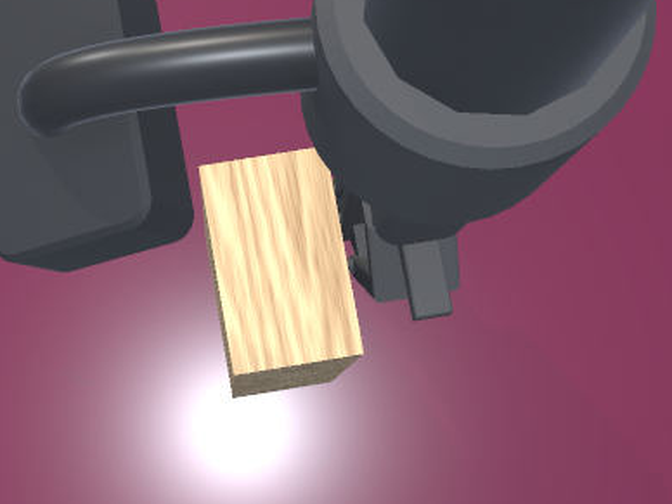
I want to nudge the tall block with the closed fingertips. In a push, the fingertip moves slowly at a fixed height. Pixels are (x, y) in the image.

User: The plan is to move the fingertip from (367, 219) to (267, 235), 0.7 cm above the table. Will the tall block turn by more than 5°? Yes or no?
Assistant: Yes
